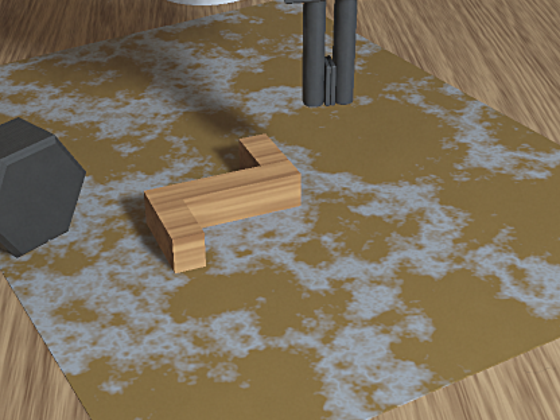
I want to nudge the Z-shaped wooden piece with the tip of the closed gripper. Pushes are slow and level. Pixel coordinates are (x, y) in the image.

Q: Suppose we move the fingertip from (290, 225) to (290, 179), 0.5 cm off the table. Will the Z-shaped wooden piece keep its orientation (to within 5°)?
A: No.

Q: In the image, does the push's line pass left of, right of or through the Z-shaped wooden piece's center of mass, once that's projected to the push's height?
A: Right of it
